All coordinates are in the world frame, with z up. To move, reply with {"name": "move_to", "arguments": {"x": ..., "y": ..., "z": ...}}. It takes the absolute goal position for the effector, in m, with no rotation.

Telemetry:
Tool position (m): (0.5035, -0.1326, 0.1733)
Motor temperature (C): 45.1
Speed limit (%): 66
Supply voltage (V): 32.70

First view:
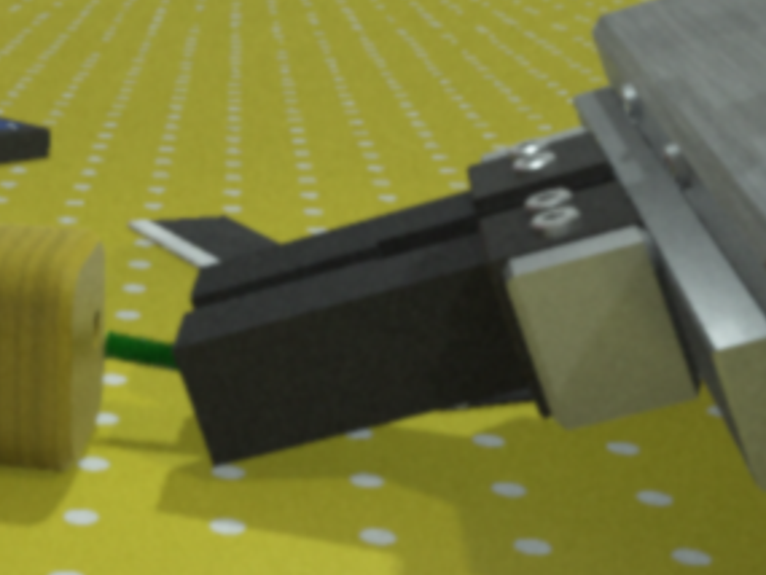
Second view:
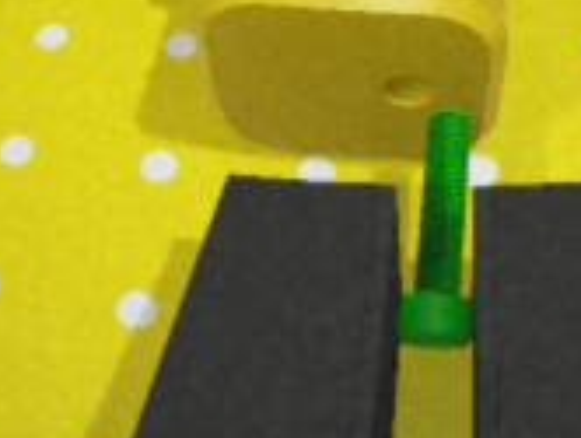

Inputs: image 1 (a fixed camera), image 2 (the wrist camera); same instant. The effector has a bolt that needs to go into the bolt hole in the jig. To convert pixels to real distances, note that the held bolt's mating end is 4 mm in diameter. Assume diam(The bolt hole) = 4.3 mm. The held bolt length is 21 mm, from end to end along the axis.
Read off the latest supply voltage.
32.70 V
